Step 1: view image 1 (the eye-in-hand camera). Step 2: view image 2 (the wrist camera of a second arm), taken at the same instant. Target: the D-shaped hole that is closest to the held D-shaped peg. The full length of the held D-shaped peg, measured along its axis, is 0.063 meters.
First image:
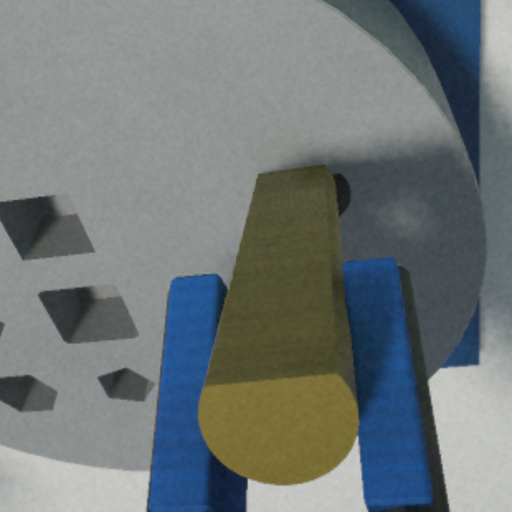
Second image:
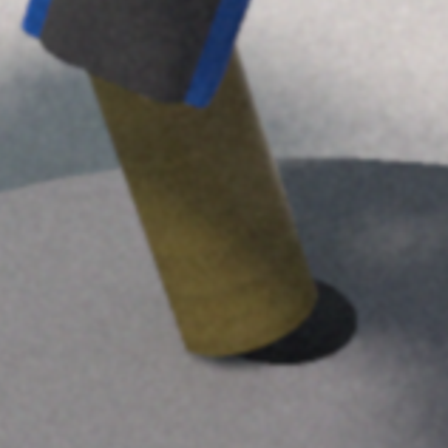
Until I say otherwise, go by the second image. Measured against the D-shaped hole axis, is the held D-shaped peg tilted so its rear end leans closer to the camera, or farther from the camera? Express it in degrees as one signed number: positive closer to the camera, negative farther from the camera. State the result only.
-5.8
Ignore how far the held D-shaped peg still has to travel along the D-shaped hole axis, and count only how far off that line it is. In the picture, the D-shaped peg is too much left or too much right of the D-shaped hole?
Too much left
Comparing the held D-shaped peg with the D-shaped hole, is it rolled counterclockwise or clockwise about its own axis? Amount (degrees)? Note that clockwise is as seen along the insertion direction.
0.0°
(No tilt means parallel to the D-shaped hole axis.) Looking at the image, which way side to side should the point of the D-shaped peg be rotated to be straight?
Left
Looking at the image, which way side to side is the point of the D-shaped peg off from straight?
Right
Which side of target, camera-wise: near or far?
Near.
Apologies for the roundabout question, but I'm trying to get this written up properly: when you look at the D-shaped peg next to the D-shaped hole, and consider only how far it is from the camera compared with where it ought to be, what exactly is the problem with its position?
It's too close to the camera
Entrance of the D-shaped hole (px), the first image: (310, 196)
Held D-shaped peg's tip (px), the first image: (295, 190)
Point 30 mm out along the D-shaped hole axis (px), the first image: (315, 319)
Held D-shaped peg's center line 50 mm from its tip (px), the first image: (283, 342)
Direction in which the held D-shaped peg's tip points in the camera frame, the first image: [0.08, -0.26, 0.96]
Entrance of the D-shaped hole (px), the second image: (279, 318)
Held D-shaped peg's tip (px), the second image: (243, 312)
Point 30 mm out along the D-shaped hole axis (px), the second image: (294, 70)
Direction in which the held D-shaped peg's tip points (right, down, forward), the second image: [0.31, 0.80, 0.52]
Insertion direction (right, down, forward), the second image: [-0.01, 0.76, 0.65]
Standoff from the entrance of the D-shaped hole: 2 mm
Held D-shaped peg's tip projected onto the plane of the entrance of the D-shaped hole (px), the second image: (242, 326)
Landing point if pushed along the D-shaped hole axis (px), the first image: (294, 184)
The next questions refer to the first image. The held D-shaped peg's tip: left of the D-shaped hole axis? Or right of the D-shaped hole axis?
Left
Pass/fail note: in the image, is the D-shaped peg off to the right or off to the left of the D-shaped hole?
Off to the left
